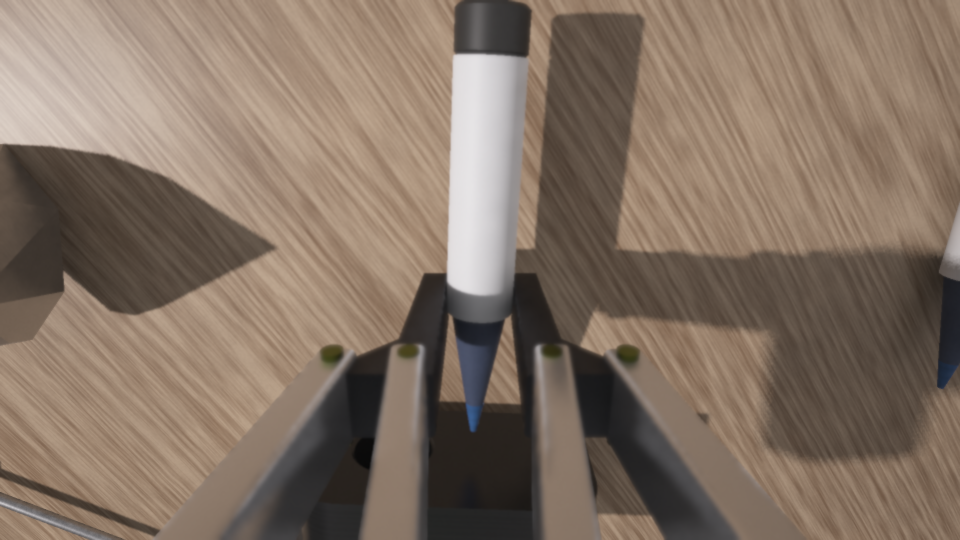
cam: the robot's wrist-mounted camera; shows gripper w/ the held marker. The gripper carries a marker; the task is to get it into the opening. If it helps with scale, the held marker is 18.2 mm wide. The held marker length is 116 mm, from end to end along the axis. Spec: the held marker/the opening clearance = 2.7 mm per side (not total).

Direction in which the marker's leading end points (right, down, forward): [-0.04, 0.95, 0.31]
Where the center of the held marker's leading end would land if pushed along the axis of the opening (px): [472, 454]
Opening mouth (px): [393, 446]
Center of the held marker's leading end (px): [473, 429]
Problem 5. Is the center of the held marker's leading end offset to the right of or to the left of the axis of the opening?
Right
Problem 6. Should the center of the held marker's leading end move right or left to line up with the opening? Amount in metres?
0.024 m left
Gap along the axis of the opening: 0.009 m
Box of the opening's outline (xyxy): [354, 424, 431, 471]
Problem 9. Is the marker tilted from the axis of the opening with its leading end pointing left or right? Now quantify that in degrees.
0°
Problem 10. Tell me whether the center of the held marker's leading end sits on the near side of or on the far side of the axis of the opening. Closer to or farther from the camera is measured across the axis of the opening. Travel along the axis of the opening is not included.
Near side
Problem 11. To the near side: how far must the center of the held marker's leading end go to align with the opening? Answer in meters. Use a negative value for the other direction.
-0.004
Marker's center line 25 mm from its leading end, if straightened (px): [477, 354]
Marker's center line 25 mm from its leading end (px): [477, 354]
